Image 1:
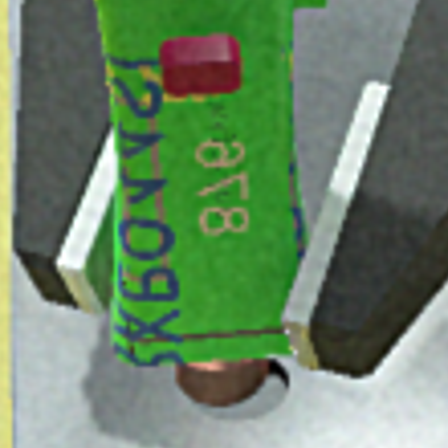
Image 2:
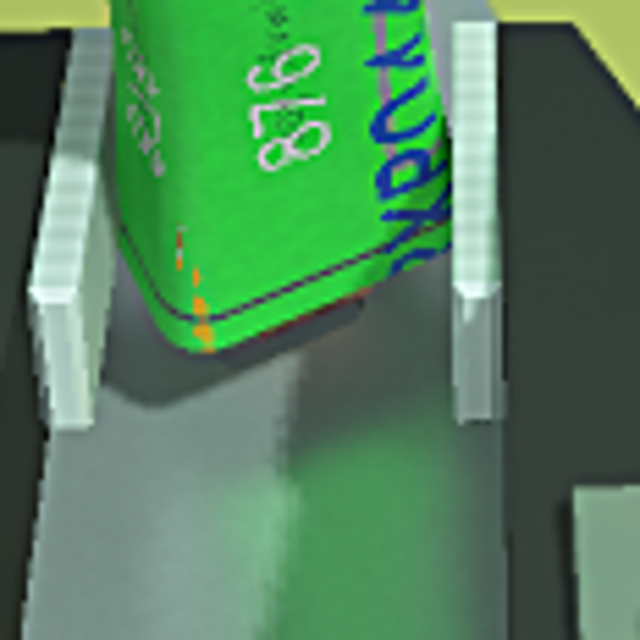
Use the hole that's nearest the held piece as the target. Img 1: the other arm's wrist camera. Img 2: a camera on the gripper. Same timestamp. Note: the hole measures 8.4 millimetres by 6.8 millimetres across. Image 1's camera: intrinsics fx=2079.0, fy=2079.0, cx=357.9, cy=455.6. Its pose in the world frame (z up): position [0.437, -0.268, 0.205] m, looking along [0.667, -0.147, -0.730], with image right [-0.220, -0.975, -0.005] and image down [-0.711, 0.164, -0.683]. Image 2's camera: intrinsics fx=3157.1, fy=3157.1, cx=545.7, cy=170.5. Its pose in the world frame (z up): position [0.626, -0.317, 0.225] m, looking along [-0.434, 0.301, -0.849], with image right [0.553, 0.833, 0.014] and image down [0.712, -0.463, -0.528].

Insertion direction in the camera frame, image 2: [-0.01, 0.53, 0.85]
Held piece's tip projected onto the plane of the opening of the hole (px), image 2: [300, 296]
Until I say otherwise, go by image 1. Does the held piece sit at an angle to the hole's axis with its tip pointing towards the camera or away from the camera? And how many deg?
0.0 degrees
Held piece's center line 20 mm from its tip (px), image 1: [207, 179]
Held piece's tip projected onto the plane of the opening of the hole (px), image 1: [222, 385]
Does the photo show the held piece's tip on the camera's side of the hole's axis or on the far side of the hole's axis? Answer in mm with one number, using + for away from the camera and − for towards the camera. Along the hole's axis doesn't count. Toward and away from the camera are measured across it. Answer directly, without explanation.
0
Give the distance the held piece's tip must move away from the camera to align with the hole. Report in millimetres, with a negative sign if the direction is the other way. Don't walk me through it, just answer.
0
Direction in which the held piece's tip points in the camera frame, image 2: [-0.01, 0.53, 0.85]
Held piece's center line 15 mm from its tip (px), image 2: [280, 123]
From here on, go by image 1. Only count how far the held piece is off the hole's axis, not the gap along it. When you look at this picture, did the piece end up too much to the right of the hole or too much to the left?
left
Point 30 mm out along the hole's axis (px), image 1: [217, 77]
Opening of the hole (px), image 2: [277, 305]
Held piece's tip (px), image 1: [221, 375]
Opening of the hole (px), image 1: [237, 383]
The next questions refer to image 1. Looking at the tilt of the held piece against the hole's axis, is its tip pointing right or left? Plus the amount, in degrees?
0.2 degrees left
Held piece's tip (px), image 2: [299, 285]
